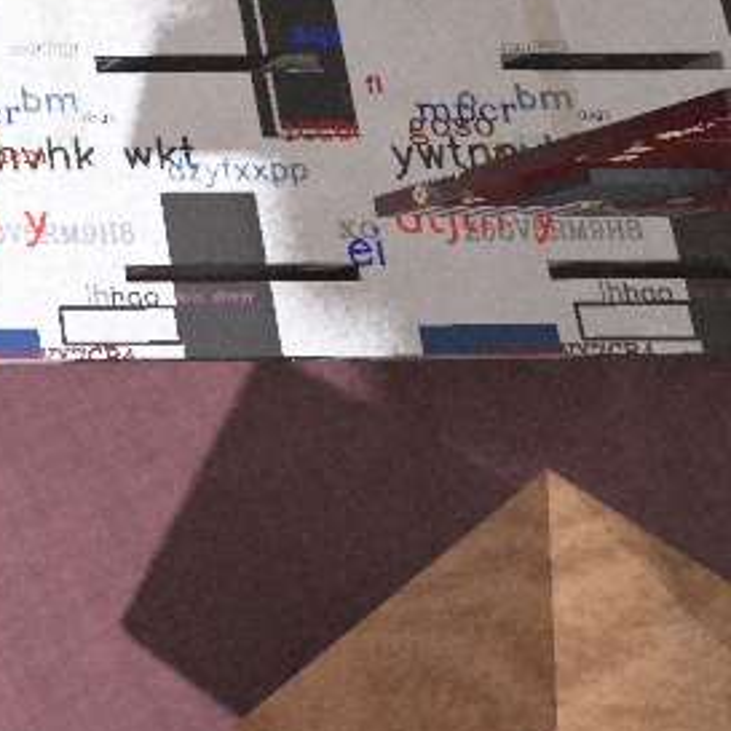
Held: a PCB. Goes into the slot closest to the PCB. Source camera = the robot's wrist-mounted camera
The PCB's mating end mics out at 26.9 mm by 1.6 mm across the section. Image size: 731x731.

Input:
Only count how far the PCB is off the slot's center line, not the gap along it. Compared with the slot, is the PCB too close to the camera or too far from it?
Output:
Too close
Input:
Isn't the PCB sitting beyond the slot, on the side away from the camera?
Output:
No
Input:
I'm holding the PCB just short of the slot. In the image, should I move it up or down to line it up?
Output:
up
